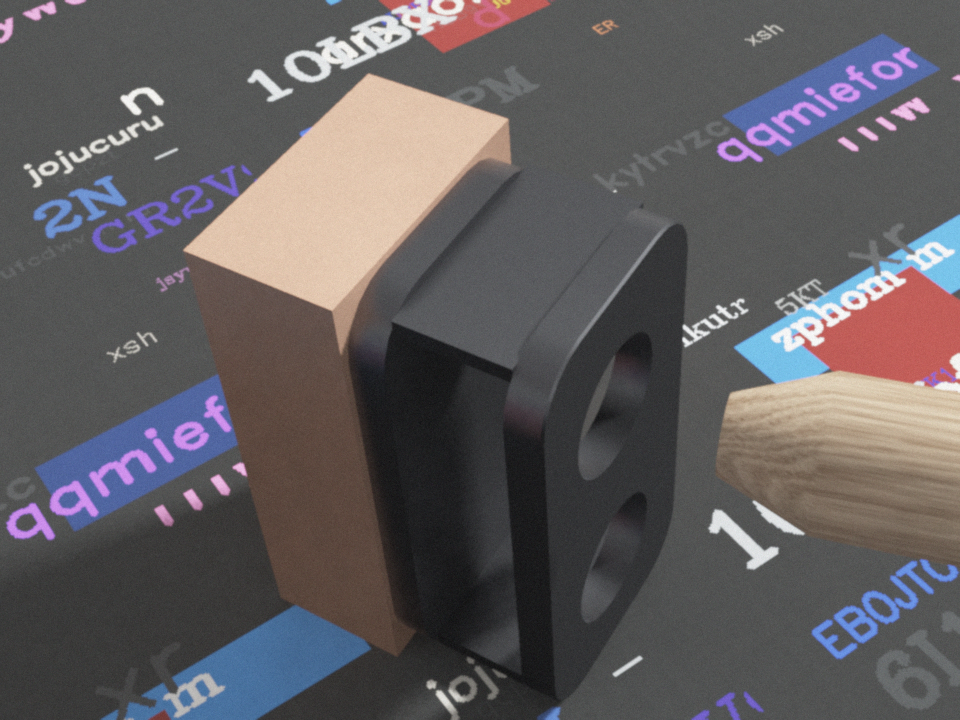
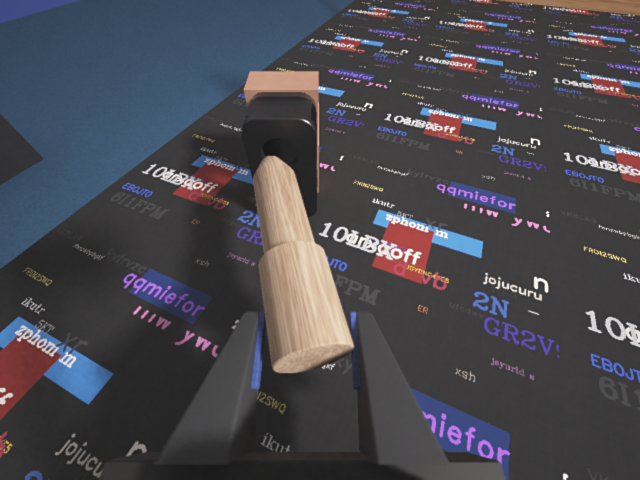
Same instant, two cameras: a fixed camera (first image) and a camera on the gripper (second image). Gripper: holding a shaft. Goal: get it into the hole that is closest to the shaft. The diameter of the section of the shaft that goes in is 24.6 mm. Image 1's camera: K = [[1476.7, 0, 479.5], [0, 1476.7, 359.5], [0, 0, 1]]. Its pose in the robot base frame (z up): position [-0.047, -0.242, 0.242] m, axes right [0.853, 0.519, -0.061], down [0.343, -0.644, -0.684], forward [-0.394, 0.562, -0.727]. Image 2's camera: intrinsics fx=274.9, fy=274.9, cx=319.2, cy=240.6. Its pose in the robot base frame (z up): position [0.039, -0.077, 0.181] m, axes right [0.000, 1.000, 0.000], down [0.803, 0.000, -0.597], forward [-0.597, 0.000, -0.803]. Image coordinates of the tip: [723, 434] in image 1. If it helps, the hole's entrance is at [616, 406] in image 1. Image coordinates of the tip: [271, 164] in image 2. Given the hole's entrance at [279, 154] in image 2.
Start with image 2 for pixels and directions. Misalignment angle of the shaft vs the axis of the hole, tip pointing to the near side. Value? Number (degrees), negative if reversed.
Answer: -4

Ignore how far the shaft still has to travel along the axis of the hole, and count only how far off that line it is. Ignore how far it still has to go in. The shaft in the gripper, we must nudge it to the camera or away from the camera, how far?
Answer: Away from the camera, 6.1 mm.

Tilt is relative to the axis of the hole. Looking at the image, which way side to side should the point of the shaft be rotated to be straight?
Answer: Right

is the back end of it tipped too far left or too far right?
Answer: right

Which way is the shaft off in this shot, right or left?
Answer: It's off to the left.

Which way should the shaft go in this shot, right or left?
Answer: It should go right.
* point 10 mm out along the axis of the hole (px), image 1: [673, 429]
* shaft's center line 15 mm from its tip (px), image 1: [826, 453]
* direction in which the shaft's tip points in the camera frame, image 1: [-0.95, -0.18, 0.25]
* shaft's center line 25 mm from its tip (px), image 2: [277, 192]
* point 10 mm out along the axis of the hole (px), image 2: [278, 164]
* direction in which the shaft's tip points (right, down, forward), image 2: [-0.24, -0.78, 0.58]
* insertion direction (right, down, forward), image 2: [0.00, -0.80, 0.60]
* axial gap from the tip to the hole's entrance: 19.4 mm
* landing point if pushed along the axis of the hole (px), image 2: [274, 145]
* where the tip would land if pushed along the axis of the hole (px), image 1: [608, 388]

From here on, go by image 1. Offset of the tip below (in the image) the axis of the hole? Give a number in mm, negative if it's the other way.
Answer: -2.1
